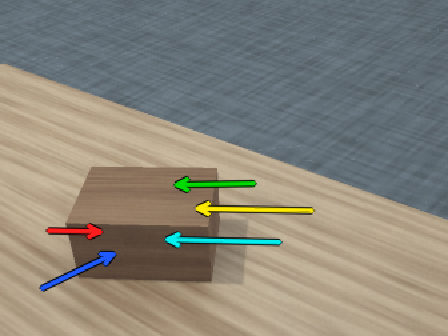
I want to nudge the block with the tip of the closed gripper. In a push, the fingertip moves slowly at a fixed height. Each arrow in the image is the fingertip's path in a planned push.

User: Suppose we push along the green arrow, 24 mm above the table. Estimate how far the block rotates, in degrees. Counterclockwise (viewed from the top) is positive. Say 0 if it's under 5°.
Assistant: 24
